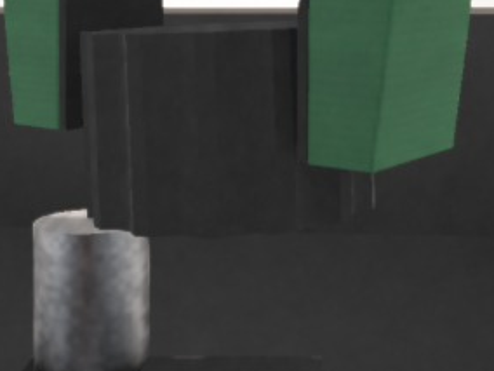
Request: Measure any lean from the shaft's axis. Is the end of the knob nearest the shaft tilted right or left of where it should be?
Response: right
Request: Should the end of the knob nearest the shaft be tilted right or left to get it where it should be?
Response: left
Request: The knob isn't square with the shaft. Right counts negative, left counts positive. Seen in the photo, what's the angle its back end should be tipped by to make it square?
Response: -2.1°
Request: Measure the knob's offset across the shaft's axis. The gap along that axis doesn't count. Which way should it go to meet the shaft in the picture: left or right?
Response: Left
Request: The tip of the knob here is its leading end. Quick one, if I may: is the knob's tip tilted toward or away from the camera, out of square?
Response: Toward
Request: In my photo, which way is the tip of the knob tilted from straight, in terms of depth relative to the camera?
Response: Toward the camera
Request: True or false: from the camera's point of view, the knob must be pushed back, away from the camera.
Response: True
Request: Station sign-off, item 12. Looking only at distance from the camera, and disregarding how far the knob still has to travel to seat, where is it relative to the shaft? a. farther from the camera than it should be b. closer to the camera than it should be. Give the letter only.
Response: b
